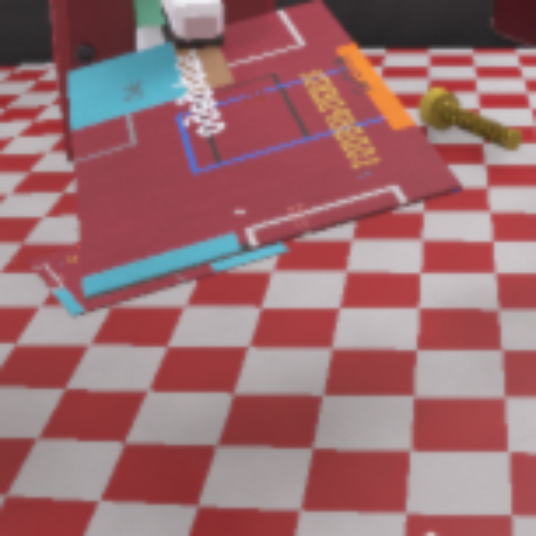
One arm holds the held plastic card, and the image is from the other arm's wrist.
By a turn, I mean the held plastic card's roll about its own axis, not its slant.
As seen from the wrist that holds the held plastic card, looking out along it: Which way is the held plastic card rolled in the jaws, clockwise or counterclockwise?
Clockwise
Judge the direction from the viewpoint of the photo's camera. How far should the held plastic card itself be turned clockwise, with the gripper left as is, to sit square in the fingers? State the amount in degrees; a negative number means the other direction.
13
